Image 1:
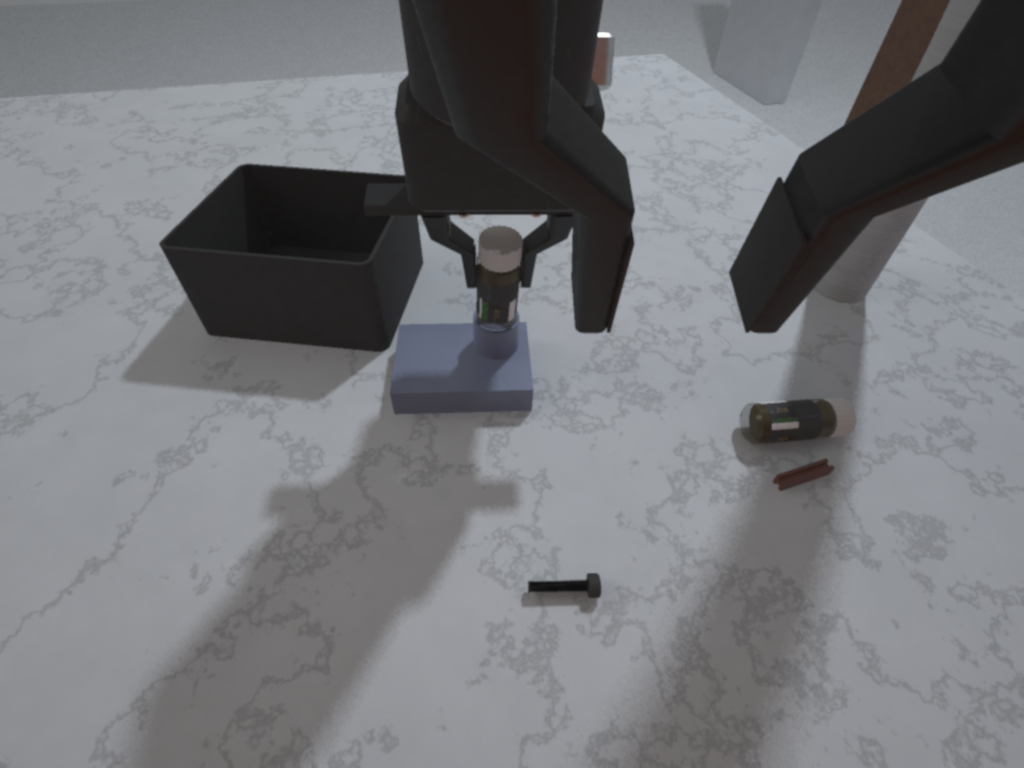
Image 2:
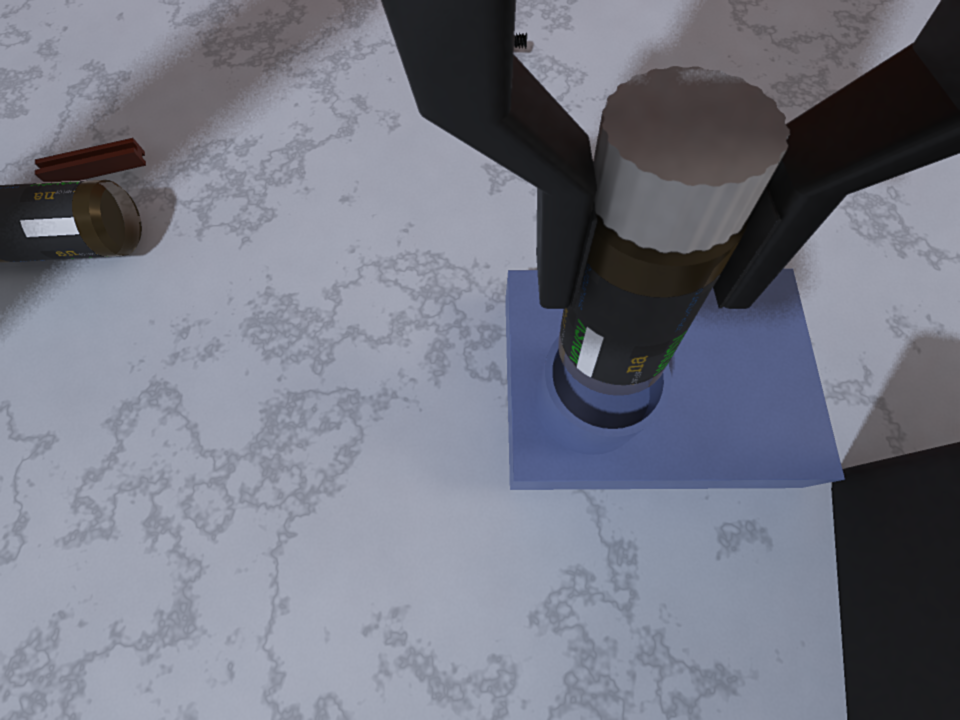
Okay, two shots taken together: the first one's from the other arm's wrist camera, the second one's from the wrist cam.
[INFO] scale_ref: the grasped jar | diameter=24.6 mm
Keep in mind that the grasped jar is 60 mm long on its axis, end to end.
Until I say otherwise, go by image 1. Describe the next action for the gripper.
Tilt the grasped jar's back end 2.5° left and 8.0° to the far side, pivoting on its leading end. Move the grasped jar 4 mm to the far side. Then push it straight in.
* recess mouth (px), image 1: (496, 317)
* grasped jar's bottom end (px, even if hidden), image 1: (496, 316)
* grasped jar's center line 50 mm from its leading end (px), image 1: (499, 254)
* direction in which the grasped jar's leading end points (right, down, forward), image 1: [-0.07, 0.57, 0.82]
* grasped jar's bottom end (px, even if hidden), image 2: (611, 350)
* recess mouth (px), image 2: (607, 374)
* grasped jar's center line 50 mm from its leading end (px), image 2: (671, 182)
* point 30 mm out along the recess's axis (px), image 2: (645, 321)
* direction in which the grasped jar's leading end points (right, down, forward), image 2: [0.04, 0.48, 0.88]
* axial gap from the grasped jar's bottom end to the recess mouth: 4 mm
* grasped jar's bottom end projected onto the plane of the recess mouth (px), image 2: (607, 356)
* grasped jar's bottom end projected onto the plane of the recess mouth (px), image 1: (496, 321)

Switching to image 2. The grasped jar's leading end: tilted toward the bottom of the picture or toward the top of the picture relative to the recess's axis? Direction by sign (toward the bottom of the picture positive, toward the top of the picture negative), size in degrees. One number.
8.1

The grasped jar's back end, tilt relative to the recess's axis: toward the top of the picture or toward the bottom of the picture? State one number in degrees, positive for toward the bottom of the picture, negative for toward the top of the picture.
-8.1
